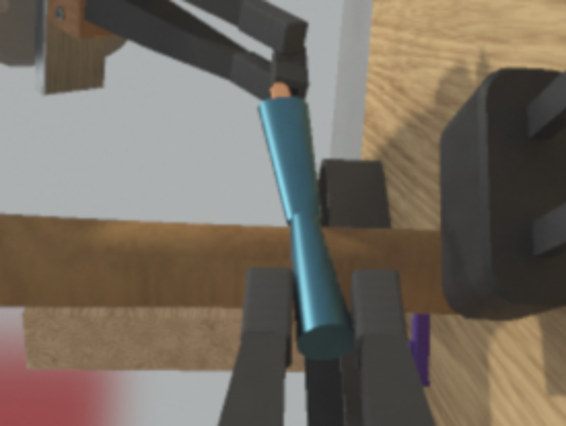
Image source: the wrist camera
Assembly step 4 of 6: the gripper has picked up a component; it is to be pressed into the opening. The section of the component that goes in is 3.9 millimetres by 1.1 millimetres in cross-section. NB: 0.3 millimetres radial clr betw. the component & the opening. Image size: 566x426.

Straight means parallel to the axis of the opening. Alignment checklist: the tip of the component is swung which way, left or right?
left
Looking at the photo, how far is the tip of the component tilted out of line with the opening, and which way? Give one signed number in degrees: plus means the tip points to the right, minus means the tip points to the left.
-5°
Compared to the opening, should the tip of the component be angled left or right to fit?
Right.
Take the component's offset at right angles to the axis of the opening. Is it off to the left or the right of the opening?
left
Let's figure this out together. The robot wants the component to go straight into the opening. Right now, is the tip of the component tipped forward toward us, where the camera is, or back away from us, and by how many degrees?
Forward toward us, 9 degrees.
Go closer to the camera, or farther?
Farther.
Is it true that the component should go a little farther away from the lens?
Yes
